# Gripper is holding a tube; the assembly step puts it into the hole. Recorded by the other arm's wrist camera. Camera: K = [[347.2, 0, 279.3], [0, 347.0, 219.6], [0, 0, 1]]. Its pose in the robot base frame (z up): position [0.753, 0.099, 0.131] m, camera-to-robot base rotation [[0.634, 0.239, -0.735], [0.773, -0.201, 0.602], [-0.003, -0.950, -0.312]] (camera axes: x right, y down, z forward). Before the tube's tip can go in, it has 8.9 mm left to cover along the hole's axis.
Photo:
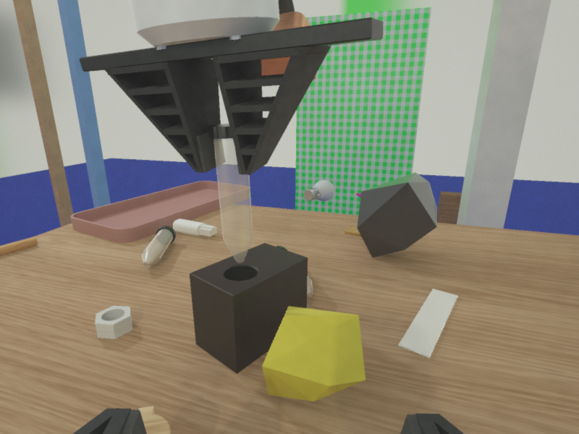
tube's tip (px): (240, 261)
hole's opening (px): (240, 272)
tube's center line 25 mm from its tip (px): (236, 215)
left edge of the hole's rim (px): (223, 273)
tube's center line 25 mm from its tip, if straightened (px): (238, 215)
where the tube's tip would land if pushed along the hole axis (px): (240, 276)

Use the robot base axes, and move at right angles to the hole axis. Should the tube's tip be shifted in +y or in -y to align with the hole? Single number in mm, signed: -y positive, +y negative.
-3

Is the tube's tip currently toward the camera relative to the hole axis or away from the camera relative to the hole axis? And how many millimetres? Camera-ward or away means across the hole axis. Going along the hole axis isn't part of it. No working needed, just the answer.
5 mm toward

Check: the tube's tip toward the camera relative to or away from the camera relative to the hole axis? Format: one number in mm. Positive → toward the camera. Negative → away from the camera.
5

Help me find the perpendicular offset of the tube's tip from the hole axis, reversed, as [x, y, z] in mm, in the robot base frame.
[-4.5, 2.8, 0.0]

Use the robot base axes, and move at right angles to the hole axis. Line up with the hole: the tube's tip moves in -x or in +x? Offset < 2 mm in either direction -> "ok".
-x

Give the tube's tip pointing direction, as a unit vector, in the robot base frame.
[0.01, 0.04, -1.00]

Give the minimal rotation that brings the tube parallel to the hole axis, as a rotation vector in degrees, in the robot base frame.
[-2, 0, 0]

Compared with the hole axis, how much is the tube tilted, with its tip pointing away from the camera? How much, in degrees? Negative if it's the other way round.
1

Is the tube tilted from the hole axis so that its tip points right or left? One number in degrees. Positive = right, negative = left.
2

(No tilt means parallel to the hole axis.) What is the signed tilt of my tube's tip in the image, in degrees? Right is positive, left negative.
2°
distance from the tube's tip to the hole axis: 5 mm
